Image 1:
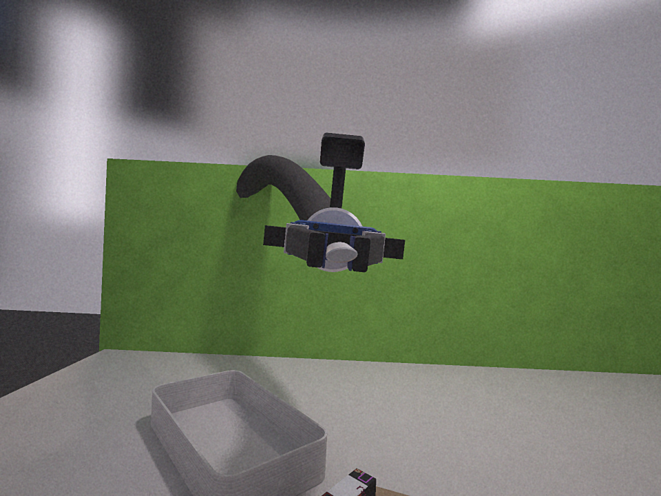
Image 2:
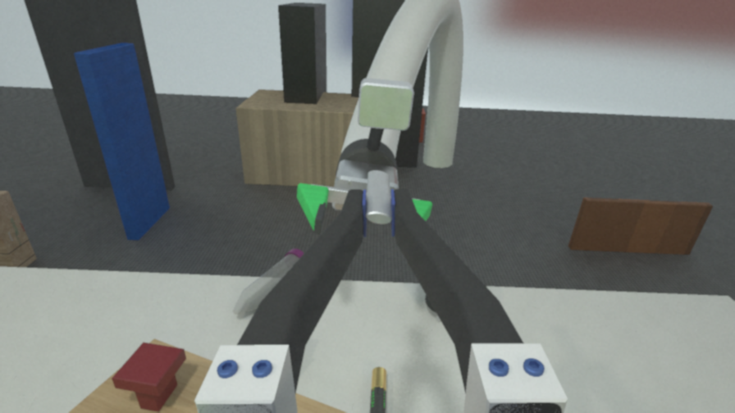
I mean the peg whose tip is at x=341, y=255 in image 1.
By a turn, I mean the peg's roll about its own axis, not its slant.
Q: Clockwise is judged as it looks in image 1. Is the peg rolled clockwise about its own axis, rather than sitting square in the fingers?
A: No

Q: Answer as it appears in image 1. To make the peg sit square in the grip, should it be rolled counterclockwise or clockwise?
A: Clockwise

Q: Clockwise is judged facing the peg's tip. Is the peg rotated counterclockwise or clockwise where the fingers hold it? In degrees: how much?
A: Counterclockwise, 11.4 degrees

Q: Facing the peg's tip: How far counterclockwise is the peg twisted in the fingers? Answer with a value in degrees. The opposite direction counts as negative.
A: +11.4
